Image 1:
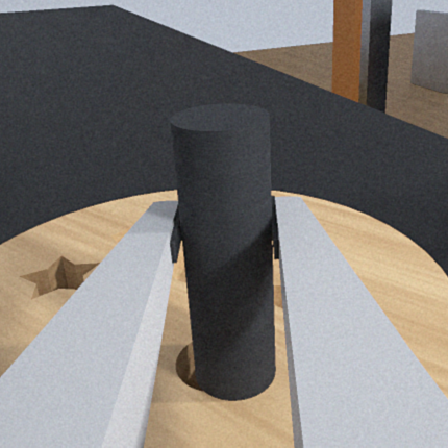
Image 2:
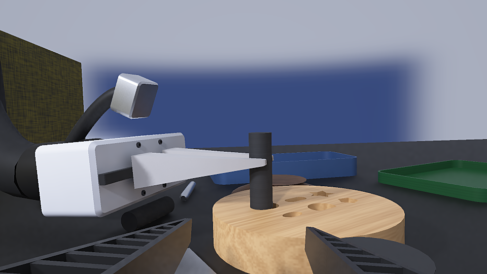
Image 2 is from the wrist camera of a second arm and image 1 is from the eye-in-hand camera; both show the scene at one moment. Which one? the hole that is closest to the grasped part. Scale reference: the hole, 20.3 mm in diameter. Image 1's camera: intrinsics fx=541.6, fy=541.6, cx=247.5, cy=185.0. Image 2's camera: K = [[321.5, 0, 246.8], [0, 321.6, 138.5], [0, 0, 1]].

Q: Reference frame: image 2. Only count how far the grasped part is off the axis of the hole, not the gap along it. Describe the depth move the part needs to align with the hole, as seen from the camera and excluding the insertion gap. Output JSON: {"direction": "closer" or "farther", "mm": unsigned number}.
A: {"direction": "farther", "mm": 3}
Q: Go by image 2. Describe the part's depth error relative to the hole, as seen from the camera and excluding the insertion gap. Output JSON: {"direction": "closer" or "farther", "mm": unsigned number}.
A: {"direction": "closer", "mm": 3}
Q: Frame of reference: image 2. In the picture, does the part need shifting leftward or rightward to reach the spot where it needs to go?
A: It needs shifting rightward.
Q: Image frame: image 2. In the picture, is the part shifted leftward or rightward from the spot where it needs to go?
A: It's shifted leftward.
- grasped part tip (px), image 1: [235, 370]
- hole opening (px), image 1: [217, 361]
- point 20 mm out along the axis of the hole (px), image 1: [211, 291]
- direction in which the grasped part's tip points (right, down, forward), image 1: [0.04, 0.92, 0.39]
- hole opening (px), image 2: [266, 205]
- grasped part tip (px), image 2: [261, 206]
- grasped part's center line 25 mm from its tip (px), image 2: [260, 177]
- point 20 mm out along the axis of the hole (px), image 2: [266, 182]
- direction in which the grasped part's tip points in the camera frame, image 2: [0.02, 1.00, 0.06]
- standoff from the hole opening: 0 mm
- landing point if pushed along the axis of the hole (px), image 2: [261, 206]
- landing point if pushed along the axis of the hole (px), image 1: [235, 371]
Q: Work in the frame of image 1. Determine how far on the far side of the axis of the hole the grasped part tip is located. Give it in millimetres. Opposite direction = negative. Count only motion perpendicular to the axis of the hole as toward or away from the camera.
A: -4
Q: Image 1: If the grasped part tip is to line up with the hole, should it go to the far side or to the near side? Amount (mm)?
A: 4 mm to the far side
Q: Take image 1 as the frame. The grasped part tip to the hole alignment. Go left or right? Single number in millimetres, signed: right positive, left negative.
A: -4
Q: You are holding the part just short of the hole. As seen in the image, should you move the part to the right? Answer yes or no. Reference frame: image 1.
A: No
